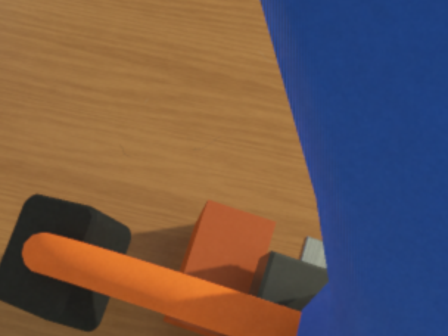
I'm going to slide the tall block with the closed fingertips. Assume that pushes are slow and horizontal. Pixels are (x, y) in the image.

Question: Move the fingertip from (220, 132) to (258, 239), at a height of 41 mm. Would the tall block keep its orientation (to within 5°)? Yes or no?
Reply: No
